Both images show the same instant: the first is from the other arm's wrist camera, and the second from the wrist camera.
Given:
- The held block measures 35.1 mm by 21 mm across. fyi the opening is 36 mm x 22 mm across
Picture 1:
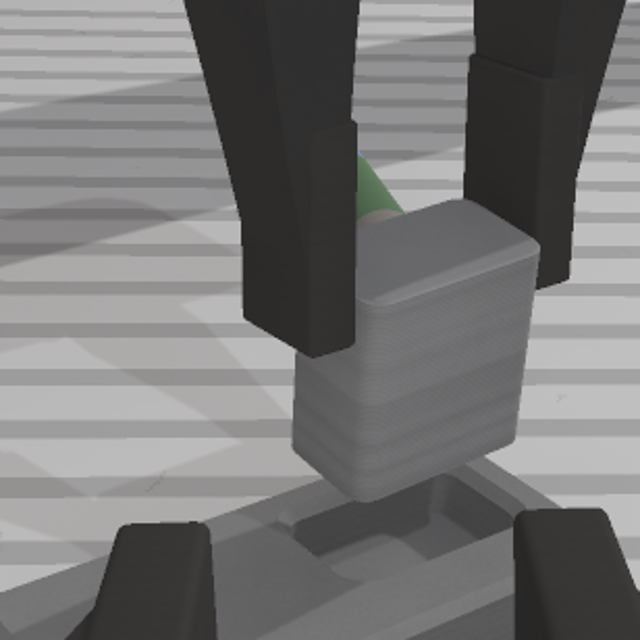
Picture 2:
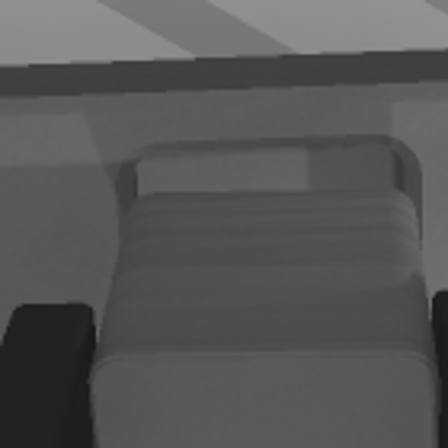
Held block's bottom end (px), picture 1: (404, 443)
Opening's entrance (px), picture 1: (403, 515)
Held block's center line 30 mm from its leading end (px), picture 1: (418, 288)
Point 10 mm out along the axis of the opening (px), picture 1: (406, 465)
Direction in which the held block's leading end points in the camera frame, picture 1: [-0.05, 0.83, 0.55]
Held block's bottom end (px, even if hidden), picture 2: (272, 265)
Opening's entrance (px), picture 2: (270, 231)
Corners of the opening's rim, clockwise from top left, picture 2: (128, 157), (406, 147), (406, 301), (139, 311)
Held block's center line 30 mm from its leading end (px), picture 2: (266, 401)
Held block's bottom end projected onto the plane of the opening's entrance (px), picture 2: (270, 223)
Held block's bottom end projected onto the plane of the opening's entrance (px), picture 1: (399, 512)

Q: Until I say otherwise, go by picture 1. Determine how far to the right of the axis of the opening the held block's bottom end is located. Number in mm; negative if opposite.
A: -1

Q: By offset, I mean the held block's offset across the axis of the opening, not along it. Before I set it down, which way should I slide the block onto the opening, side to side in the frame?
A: Right

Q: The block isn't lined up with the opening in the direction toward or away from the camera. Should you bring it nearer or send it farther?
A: Nearer

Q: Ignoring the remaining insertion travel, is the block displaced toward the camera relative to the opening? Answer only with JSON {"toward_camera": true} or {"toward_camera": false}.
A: {"toward_camera": false}

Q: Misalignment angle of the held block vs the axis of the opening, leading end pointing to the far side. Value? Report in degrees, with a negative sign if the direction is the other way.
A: 5

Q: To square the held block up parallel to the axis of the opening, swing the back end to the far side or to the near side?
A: Far side

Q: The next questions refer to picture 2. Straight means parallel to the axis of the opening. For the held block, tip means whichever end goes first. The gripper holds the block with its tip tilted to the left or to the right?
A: The tip is tilted to the right.

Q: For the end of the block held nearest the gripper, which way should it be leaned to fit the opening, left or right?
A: right
